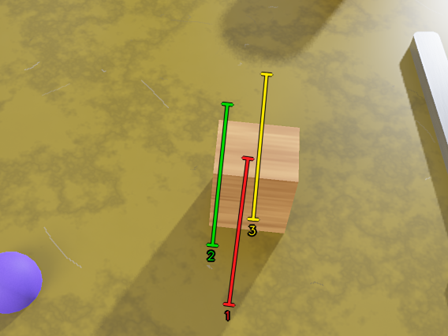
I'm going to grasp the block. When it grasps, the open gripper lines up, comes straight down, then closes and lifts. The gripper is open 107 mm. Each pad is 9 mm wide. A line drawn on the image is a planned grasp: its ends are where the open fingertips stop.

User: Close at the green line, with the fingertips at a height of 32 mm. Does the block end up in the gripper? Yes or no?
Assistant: Yes
